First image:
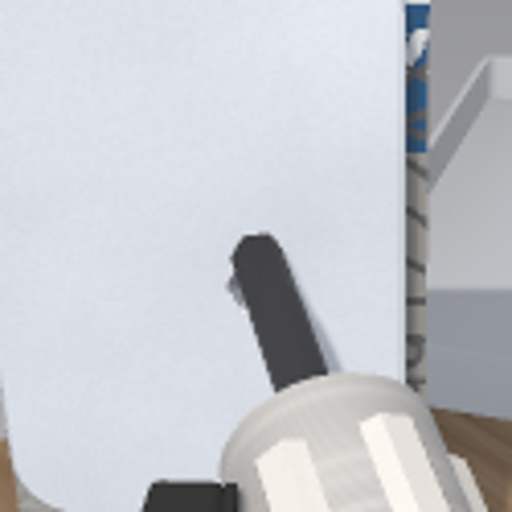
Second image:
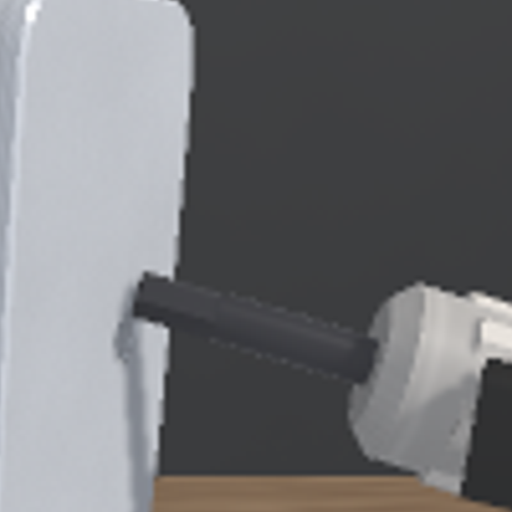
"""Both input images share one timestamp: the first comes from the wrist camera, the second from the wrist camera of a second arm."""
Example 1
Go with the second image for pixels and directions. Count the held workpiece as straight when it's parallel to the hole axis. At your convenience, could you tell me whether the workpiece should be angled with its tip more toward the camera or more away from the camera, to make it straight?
Away

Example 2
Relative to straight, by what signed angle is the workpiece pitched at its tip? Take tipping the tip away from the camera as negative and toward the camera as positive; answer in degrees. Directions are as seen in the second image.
+18.6°

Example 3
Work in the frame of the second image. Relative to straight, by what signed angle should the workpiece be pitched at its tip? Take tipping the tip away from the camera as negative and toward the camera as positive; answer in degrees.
-18.6°

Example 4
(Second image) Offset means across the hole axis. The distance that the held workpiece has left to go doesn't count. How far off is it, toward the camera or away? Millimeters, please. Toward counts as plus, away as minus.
+0.9 mm

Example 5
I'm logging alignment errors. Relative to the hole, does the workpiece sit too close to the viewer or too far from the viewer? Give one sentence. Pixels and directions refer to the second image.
It sits too close to the viewer.

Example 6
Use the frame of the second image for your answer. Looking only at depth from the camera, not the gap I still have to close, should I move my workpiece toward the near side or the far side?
Toward the far side.

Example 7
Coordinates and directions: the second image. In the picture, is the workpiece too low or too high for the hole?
It's too high in the picture.

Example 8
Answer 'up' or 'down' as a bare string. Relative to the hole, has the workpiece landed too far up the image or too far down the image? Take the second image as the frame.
up

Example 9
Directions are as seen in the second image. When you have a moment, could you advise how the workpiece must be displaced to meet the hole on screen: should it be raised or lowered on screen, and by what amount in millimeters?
Lowered, 5.5 mm

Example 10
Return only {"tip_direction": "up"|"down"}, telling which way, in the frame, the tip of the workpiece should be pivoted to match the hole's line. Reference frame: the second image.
{"tip_direction": "down"}
